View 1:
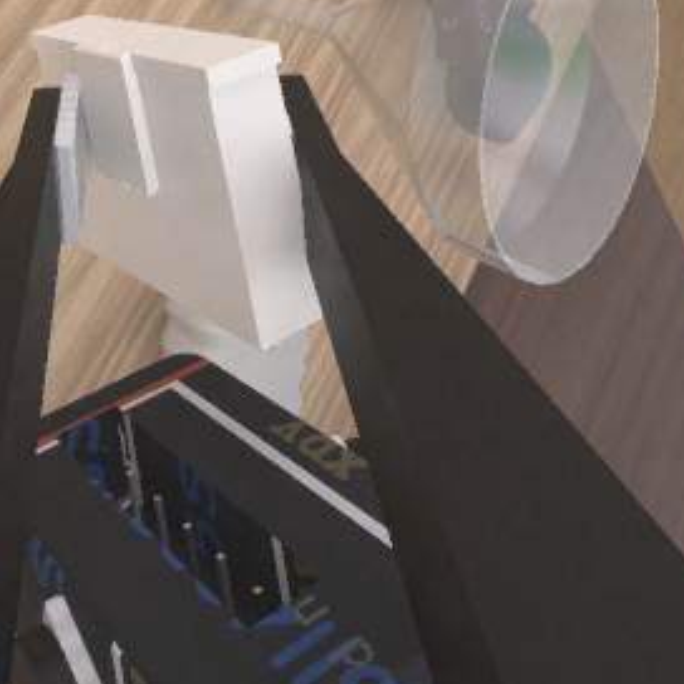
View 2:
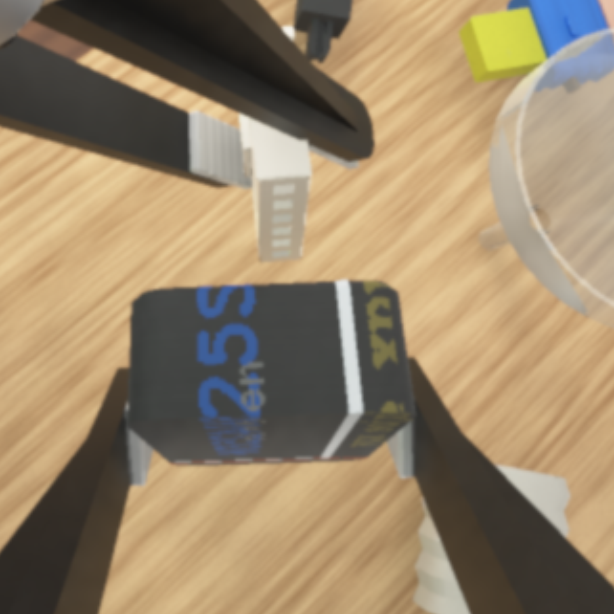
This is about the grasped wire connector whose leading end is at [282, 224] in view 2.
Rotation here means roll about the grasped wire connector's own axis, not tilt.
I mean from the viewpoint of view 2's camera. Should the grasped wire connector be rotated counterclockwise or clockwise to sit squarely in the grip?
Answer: counterclockwise
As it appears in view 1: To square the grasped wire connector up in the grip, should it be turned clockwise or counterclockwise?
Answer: clockwise
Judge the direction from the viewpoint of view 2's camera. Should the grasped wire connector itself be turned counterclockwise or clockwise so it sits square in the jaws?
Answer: counterclockwise
